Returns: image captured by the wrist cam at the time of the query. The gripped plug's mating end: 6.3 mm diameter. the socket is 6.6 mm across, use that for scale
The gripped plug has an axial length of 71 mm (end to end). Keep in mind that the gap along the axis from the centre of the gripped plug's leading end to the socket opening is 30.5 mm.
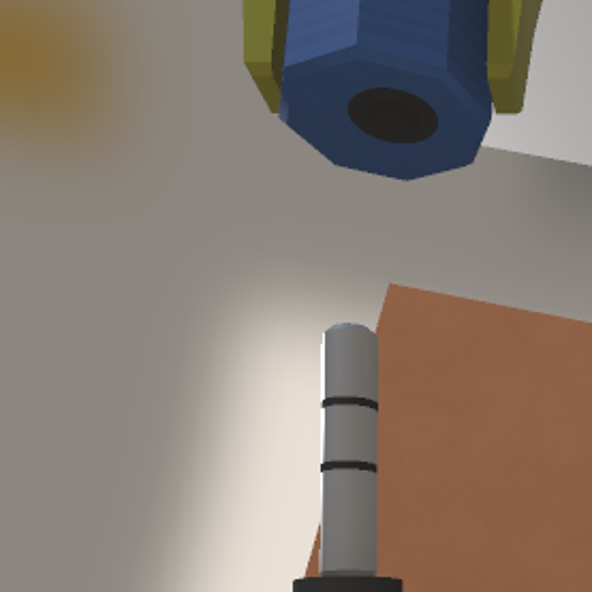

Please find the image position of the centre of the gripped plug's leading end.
(350, 329)
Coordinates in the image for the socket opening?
(393, 116)
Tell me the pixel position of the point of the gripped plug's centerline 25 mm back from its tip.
(348, 537)
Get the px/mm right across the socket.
8.2
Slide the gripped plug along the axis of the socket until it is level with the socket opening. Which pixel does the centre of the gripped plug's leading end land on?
(367, 105)
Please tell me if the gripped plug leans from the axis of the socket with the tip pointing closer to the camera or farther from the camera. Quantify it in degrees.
closer, 6°
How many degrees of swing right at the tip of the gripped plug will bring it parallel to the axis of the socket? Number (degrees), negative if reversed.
+4
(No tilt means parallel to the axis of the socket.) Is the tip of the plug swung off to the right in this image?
No.
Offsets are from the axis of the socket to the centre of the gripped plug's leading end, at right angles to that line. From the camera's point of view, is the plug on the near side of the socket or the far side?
The near side.
